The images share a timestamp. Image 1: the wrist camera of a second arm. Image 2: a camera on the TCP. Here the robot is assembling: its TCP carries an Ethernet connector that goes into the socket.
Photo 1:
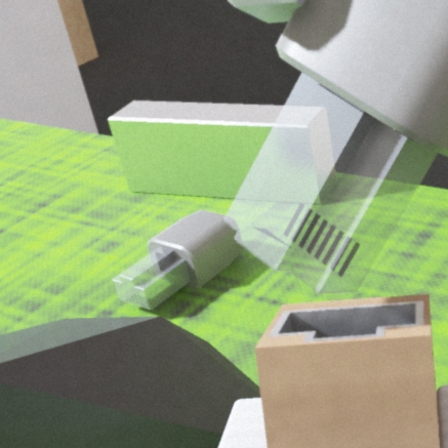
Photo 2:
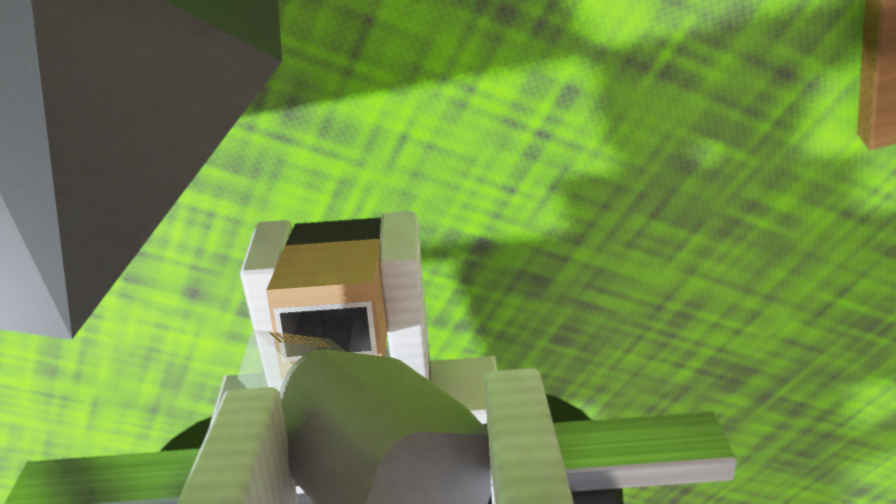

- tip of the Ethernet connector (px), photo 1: [289, 258]
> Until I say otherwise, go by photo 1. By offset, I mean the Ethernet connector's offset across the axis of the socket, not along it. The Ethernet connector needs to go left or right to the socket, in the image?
Right
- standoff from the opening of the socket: 5.9 mm
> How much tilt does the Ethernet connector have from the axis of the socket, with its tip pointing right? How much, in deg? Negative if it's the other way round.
-34
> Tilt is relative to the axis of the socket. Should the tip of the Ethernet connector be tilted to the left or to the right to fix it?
The tip should be tilted to the right.
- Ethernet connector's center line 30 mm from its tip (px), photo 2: [411, 470]
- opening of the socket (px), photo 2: [326, 331]
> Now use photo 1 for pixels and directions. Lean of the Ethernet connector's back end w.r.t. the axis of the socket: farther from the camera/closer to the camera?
closer
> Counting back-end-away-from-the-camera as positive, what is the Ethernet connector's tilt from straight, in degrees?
-6 degrees
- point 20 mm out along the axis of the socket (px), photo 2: [306, 415]
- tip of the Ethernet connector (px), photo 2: [284, 357]
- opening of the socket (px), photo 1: [349, 318]
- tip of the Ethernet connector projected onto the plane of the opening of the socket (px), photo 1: [296, 322]
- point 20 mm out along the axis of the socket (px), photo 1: [328, 92]
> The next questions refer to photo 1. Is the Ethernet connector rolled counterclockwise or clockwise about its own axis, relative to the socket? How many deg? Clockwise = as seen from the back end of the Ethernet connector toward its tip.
clockwise, 27°
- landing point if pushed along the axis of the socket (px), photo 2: [291, 335]
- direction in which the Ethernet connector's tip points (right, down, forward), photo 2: [-0.59, -0.28, 0.76]
